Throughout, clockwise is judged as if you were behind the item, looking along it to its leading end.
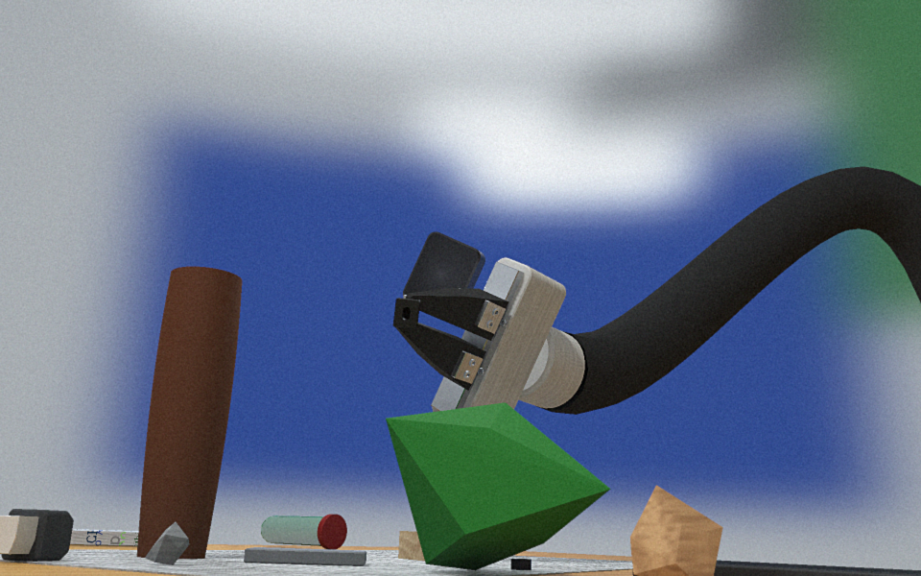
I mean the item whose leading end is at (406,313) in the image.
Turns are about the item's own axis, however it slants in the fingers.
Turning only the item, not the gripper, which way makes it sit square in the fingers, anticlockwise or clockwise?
Anticlockwise
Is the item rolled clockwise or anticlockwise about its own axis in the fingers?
Clockwise
